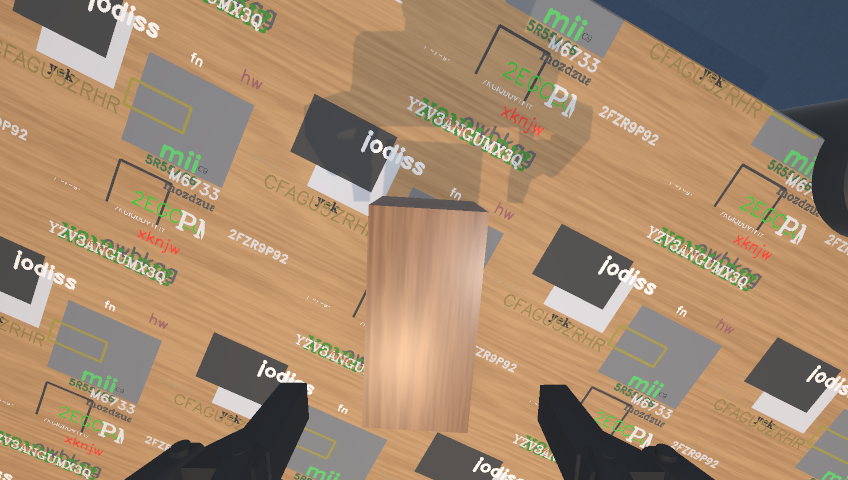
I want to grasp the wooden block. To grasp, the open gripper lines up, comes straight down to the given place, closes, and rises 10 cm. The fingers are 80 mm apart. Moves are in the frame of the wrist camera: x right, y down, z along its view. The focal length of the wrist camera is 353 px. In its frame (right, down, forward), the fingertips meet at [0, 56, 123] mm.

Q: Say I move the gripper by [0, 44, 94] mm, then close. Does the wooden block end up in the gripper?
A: Yes.

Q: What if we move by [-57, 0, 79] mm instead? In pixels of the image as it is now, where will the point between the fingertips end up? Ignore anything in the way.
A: [324, 338]

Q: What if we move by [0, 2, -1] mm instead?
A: [423, 409]

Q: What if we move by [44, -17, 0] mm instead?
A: [550, 351]

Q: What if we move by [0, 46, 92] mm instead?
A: [423, 407]
